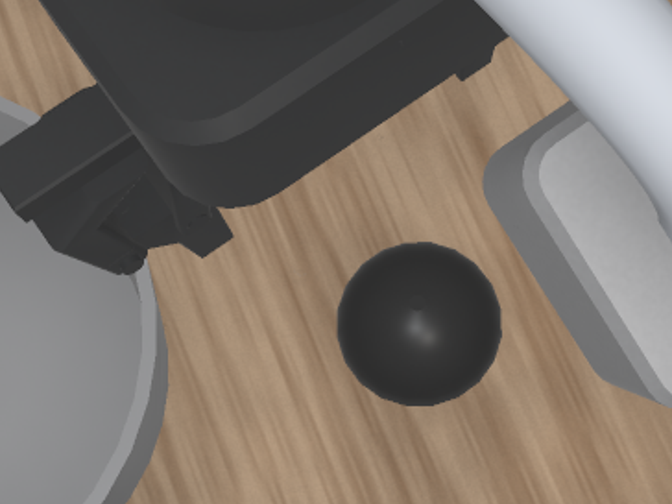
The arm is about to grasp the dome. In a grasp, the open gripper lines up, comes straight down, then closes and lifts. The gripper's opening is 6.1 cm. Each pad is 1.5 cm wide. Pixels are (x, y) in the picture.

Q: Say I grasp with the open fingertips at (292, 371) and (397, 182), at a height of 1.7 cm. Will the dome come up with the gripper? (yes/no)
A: no
